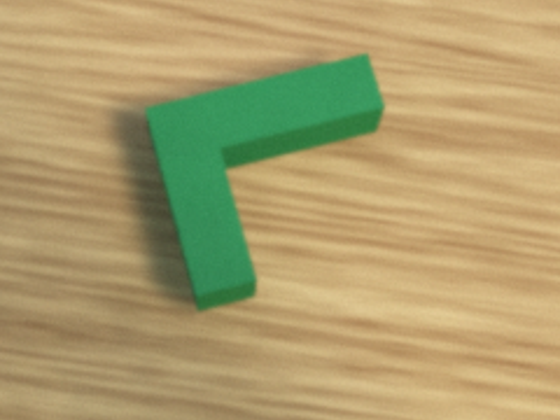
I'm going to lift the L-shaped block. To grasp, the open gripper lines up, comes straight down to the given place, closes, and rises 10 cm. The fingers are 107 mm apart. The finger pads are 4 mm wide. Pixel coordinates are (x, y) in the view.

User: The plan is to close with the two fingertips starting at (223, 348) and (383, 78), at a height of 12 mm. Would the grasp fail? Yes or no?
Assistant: Yes
